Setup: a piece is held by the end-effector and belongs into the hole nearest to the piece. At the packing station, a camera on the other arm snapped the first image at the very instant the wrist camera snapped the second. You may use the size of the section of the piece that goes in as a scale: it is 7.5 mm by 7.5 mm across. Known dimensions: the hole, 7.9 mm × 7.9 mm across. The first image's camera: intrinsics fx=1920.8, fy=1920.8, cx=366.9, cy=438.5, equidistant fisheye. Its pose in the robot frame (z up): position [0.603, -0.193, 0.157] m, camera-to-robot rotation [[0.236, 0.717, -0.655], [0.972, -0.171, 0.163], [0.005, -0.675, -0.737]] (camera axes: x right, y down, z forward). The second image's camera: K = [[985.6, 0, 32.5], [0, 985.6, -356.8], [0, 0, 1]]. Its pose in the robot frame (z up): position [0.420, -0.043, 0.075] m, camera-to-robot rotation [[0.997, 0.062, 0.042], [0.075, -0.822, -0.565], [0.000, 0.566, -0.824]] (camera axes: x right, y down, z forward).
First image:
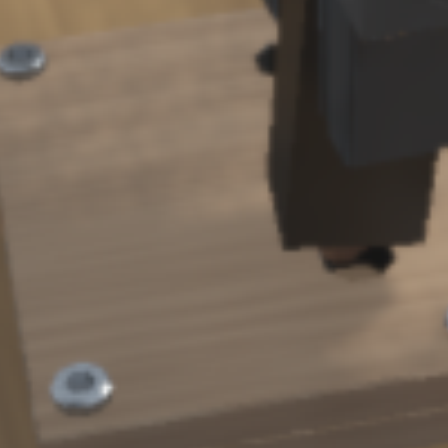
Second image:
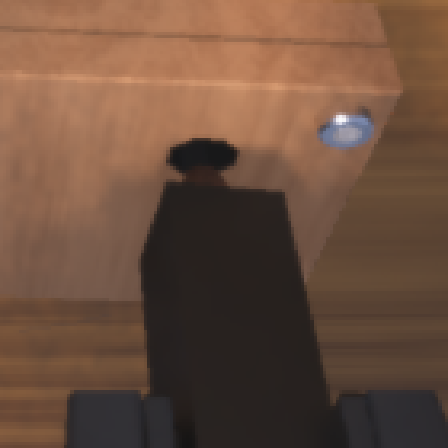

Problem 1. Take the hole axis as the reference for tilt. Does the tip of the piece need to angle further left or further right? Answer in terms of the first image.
Further right
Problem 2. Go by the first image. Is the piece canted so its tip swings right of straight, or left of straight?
Left
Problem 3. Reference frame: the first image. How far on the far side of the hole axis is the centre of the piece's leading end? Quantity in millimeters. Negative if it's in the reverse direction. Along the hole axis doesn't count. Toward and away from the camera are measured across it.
-0.6
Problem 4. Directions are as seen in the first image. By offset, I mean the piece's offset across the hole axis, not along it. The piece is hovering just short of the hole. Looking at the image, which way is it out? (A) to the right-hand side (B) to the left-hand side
B
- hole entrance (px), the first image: (357, 255)
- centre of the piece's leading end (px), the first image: (339, 251)
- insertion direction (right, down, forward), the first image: [0.00, 0.68, 0.74]
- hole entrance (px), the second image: (202, 157)
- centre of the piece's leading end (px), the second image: (201, 176)
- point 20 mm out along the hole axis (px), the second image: (230, 355)
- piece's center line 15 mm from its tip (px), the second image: (222, 313)
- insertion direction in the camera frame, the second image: [0.00, -0.57, 0.82]
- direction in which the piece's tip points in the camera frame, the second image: [0.01, -0.48, 0.88]
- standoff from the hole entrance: 1.1 mm
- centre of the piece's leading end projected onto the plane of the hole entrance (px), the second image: (200, 166)
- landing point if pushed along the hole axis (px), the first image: (339, 258)
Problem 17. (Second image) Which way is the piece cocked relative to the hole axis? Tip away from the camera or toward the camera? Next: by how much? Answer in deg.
6° away
